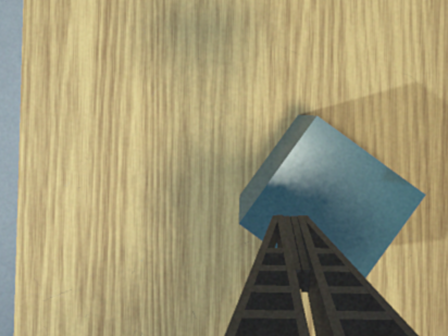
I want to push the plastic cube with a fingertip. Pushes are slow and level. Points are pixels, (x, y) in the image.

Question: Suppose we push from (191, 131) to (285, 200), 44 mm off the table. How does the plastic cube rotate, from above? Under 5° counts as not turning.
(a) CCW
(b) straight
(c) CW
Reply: a

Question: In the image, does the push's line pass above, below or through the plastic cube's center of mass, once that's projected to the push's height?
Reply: Below it

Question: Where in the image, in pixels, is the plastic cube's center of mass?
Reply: (318, 194)

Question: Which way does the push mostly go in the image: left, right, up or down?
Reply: right
